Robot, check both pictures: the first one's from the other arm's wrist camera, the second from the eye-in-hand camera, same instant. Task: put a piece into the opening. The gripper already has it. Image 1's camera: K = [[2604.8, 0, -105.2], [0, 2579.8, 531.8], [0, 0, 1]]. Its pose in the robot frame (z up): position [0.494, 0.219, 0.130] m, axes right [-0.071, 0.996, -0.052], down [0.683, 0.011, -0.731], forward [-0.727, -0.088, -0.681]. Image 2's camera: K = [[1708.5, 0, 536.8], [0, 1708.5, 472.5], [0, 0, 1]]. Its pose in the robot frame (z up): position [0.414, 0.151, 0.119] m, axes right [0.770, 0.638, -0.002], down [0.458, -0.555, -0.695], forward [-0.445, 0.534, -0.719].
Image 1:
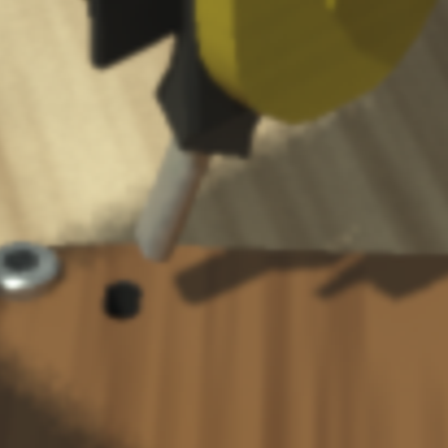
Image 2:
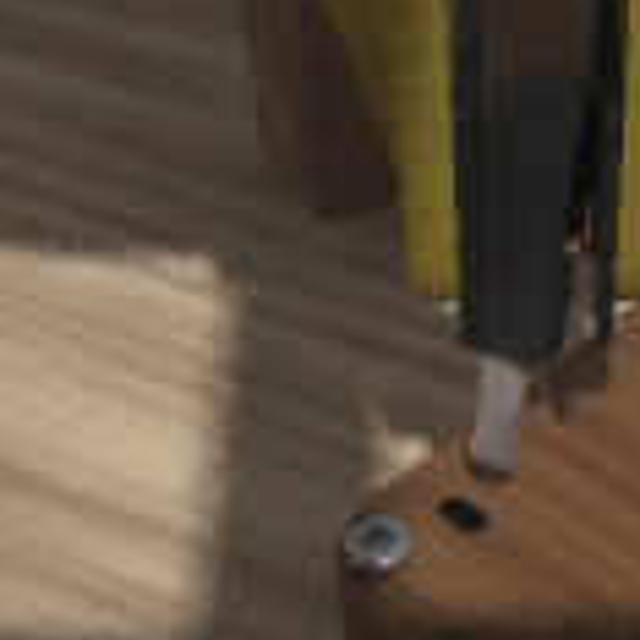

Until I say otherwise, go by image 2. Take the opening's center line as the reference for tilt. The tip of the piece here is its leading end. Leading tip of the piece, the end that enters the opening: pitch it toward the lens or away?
Away
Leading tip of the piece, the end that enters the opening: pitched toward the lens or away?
Toward the lens
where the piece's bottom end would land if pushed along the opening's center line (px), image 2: x=495, y=511
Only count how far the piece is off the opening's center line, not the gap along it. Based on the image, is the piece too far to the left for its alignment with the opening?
No
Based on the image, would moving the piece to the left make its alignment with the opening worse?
No
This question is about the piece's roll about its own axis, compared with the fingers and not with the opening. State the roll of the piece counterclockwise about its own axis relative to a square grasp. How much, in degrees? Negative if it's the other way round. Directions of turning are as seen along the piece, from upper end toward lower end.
-24
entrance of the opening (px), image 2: x=462, y=514
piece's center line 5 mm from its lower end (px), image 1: x=176, y=186
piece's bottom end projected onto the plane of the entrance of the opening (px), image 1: x=151, y=316
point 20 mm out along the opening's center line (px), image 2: x=453, y=328
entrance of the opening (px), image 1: x=122, y=300
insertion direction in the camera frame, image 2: [0.00, 0.69, 0.72]
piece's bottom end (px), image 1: x=152, y=245
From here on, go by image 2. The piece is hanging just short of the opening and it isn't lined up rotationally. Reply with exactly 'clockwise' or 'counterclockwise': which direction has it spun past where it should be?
counterclockwise
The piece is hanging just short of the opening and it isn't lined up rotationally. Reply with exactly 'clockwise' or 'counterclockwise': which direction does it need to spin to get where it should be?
clockwise
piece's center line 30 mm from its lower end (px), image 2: x=551, y=91
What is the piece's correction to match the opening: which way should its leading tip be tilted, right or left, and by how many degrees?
Right, 9 degrees
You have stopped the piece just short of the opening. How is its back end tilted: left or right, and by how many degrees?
Right, 9°
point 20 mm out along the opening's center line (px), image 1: x=124, y=58
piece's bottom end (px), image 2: x=493, y=458
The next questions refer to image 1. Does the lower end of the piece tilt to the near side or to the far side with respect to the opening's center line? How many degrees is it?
near side, 3°
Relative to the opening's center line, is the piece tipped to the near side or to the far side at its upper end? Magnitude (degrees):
far side, 3°
